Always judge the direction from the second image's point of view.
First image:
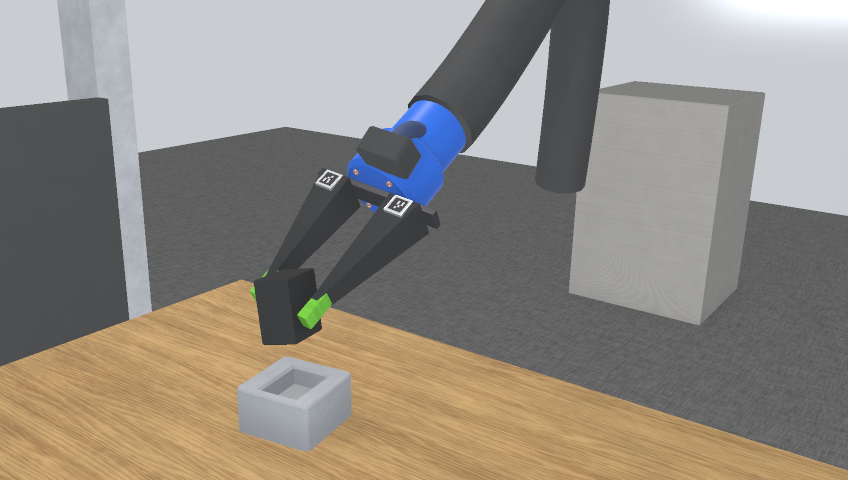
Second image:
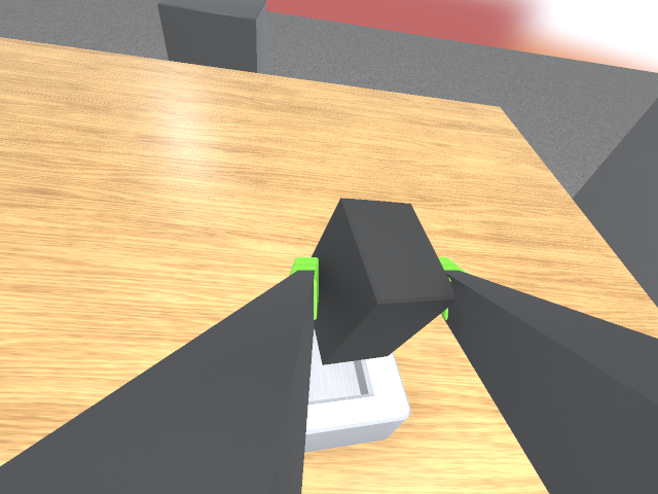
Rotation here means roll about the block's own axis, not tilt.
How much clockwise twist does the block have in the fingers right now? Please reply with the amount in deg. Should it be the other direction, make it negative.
-14
